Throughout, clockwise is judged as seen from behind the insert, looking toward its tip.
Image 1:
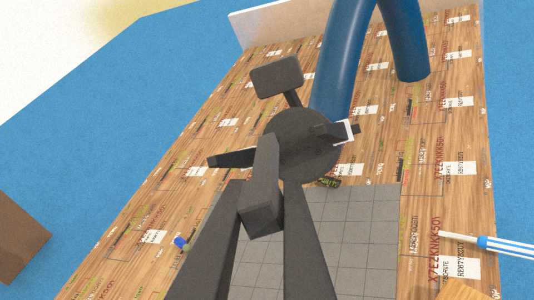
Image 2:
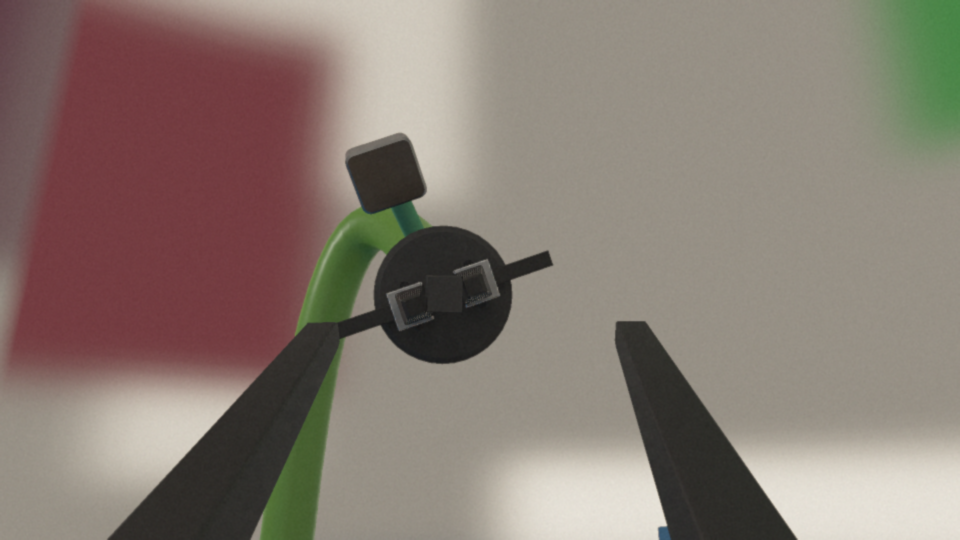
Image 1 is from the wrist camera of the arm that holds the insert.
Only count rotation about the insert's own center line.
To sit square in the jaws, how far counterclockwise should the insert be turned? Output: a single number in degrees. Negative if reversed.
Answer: -20
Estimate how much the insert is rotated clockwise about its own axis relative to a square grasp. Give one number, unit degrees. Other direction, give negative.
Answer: -20
